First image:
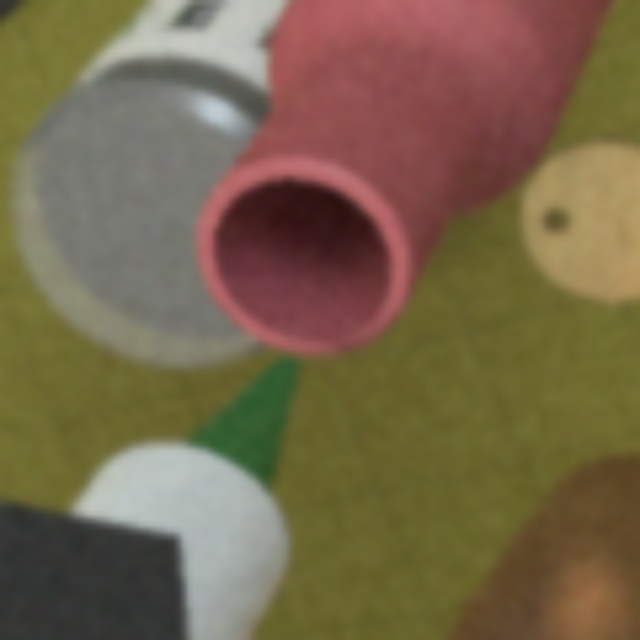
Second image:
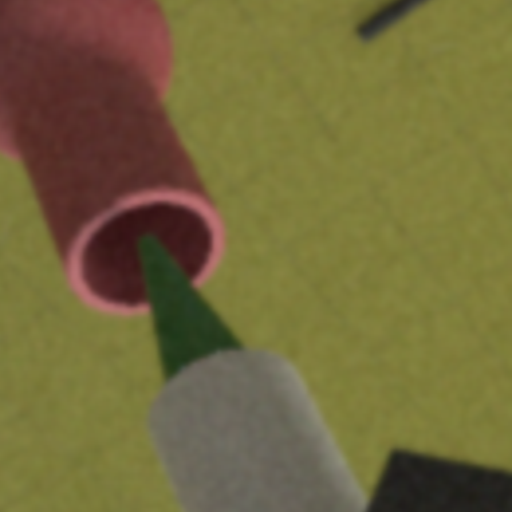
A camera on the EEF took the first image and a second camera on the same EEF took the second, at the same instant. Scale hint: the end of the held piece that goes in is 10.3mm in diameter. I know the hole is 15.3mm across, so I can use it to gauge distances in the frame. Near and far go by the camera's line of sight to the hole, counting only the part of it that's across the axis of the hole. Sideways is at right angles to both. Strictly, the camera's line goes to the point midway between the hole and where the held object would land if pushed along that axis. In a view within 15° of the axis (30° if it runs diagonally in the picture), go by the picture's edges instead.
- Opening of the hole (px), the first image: x=301, y=260
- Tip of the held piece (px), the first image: x=289, y=364
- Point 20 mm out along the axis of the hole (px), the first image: x=223, y=383
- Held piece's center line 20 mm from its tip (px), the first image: x=208, y=496
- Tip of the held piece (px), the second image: x=147, y=242
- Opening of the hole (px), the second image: x=147, y=255
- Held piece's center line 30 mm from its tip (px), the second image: x=243, y=445
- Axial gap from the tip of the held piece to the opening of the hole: 5.2 mm
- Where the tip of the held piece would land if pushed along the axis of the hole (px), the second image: x=133, y=211
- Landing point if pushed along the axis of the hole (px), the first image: x=308, y=333

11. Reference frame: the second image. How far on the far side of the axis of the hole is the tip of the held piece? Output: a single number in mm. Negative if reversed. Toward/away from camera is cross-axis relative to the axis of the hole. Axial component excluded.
-6.8

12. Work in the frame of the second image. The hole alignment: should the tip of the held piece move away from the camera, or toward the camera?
Away

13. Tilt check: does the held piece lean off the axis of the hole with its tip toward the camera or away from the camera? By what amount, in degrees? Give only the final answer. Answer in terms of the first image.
0°
